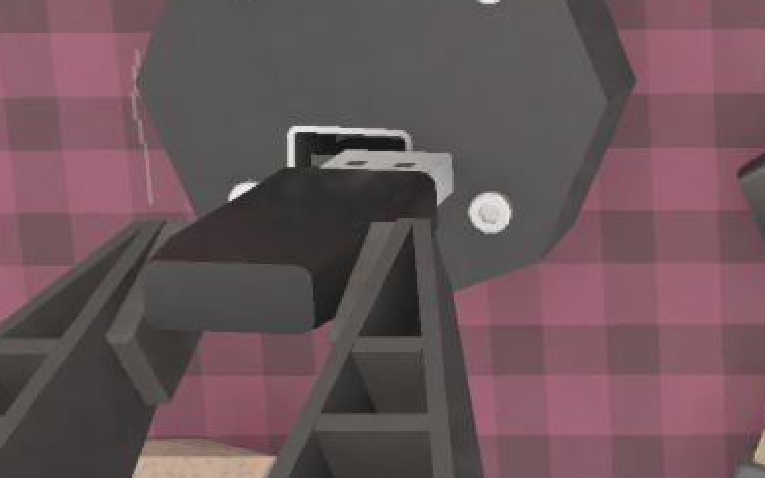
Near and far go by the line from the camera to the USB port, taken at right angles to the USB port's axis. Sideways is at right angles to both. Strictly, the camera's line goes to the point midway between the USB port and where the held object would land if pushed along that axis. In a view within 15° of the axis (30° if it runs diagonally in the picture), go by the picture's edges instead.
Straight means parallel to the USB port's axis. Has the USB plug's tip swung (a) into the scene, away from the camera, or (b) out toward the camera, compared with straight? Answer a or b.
b
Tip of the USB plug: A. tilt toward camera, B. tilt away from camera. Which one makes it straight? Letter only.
B
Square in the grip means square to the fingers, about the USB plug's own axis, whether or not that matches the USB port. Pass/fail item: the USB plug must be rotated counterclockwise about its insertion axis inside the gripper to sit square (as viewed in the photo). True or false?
True
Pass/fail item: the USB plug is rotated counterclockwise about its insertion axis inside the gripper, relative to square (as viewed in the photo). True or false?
False
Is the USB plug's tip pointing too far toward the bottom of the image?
No
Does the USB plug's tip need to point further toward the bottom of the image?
Yes
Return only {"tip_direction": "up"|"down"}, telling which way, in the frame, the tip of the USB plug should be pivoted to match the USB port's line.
{"tip_direction": "down"}
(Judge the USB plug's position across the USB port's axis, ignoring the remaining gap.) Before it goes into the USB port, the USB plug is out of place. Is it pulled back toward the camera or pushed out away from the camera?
Pulled back
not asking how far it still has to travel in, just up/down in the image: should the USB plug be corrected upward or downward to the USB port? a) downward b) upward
b
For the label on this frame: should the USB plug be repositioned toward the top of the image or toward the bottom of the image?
Top
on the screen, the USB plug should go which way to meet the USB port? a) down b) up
b
